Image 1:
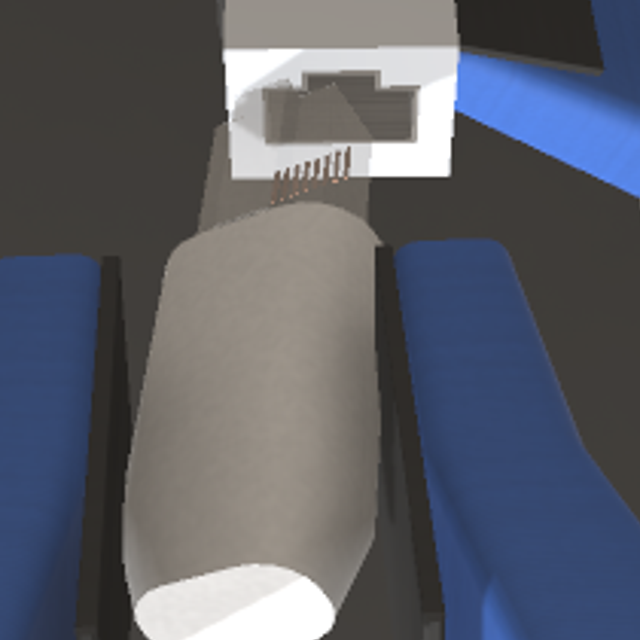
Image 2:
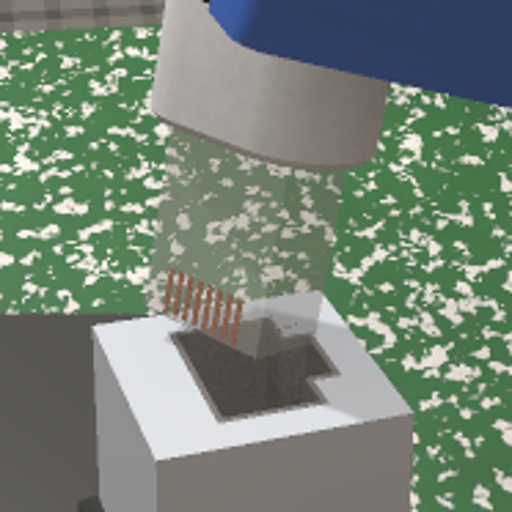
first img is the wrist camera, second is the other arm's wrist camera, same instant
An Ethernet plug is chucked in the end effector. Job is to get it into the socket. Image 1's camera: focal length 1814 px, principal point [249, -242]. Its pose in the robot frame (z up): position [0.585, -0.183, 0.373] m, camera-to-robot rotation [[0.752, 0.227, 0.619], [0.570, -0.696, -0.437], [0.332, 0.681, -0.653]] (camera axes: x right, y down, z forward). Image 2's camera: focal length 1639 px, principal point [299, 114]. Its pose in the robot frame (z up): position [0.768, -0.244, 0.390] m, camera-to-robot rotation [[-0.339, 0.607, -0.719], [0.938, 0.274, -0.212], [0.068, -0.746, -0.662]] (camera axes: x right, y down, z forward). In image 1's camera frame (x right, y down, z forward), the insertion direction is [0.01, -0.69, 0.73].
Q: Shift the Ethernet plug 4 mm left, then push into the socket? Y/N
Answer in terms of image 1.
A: No. That move goes the wrong way. Tilt the Ethernet plug's tail end 5° right and 12° farther from the camera, pivoting on its tip. Twist it 29° clockwise, as seen from its tail end. Shift the Ethernet plug 4 mm right. Then guide it straight in.
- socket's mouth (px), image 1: [340, 115]
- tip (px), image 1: [294, 129]
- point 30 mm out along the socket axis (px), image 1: [353, 455]
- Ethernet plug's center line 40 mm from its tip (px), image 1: [241, 551]
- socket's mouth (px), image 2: [245, 367]
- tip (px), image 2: [227, 326]
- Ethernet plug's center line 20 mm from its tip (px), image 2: [271, 71]
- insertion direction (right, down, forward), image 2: [-0.01, 0.93, 0.37]
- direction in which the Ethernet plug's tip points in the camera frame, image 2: [-0.17, 0.96, 0.22]
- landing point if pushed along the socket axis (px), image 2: [227, 341]
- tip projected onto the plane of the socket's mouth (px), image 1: [294, 117]
